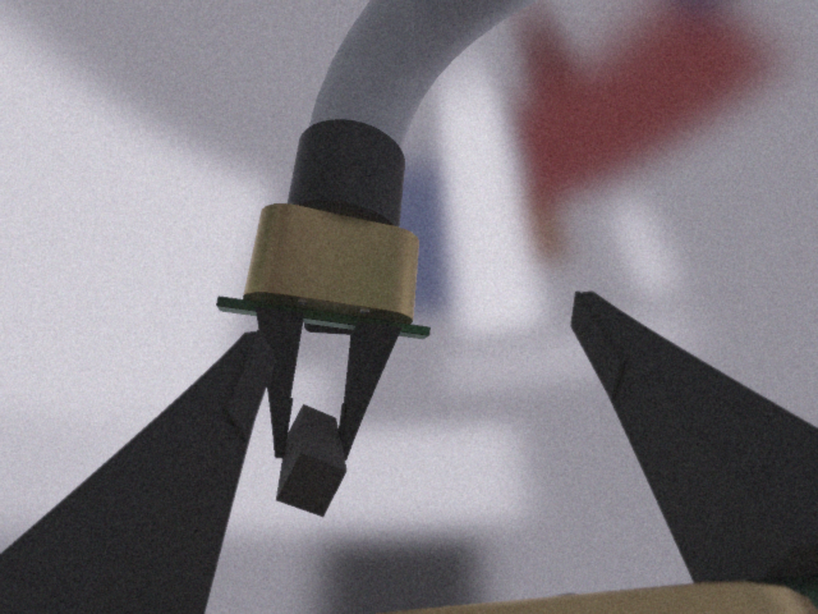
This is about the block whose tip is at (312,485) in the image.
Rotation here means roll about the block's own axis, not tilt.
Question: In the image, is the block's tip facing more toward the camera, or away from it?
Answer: toward

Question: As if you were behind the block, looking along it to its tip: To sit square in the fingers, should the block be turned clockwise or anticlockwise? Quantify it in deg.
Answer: clockwise, 18 degrees
